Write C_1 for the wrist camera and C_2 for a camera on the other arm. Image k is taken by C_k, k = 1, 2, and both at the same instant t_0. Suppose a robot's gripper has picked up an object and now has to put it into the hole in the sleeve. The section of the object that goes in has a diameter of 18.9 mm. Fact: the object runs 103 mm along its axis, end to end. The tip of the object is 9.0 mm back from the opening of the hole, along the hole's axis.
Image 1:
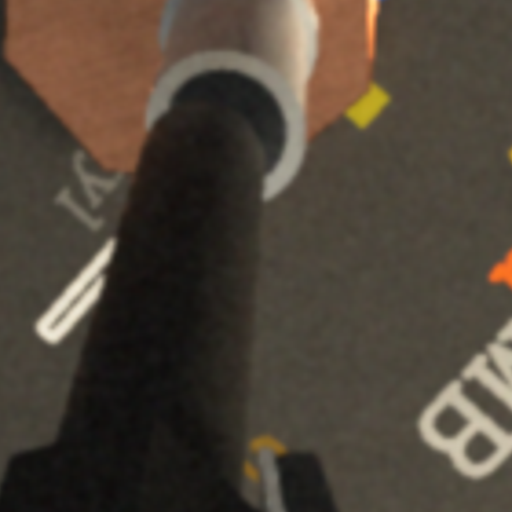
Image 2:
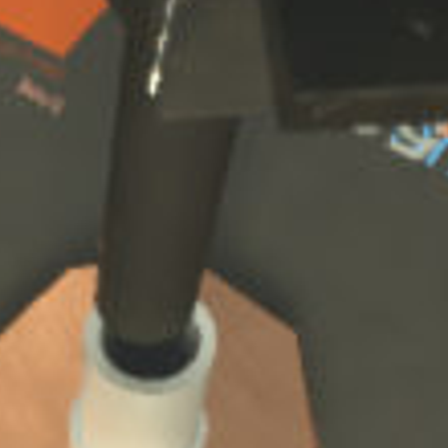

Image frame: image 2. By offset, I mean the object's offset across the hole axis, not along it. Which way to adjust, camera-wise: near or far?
Near.
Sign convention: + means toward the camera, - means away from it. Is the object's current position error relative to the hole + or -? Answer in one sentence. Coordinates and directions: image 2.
The error is -.
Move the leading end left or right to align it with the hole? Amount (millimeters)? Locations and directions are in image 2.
right, 2 mm
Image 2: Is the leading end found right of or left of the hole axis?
left
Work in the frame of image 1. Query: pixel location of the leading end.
(202, 163)
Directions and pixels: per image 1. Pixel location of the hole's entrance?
(224, 129)
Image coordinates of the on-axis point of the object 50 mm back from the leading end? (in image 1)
(166, 363)
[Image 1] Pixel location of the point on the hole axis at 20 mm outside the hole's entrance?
(216, 193)
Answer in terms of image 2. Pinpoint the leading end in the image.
(144, 299)
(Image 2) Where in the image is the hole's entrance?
(149, 336)
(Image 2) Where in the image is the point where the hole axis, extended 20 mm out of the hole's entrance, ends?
(157, 280)
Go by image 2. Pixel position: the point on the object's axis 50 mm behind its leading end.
(174, 130)
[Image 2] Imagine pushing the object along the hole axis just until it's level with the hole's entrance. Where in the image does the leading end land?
(141, 324)
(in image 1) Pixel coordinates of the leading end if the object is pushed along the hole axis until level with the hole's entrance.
(207, 135)
